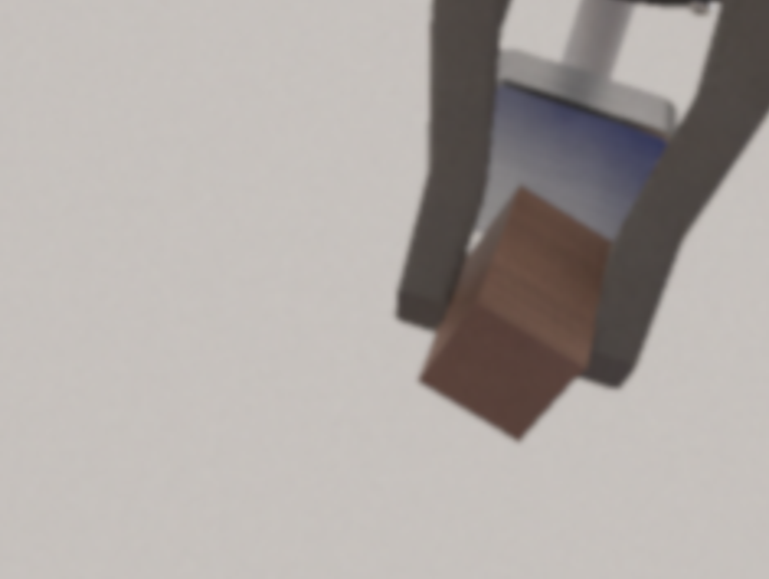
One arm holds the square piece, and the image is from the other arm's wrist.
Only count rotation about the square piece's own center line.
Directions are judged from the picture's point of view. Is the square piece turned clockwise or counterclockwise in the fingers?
Clockwise
